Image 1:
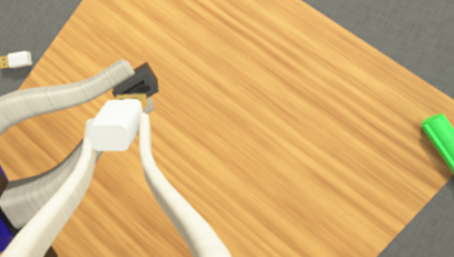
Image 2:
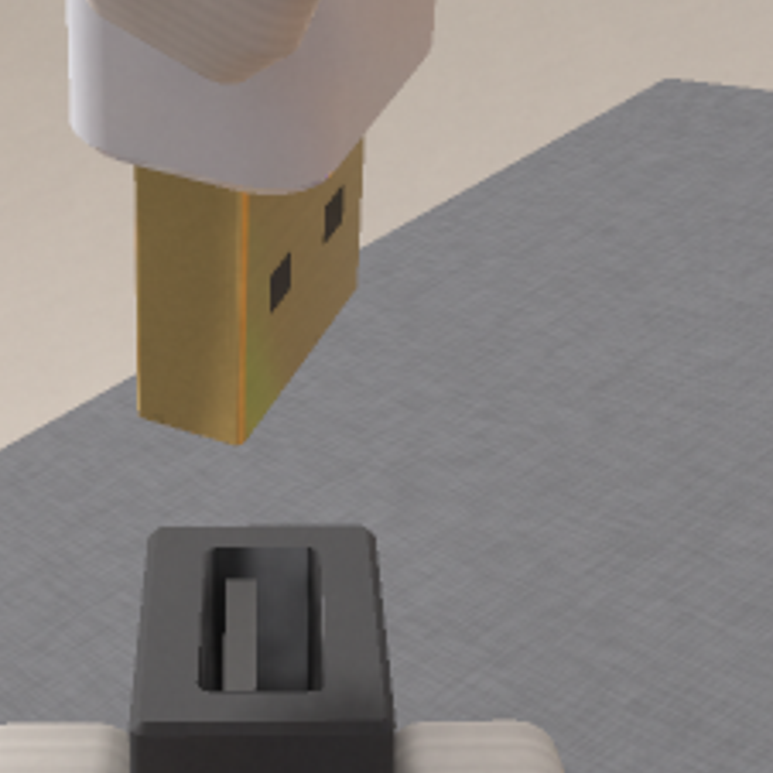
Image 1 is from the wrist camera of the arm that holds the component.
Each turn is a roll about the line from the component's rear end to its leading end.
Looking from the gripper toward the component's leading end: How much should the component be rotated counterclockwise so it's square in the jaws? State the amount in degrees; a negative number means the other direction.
0
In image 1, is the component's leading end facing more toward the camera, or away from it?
away
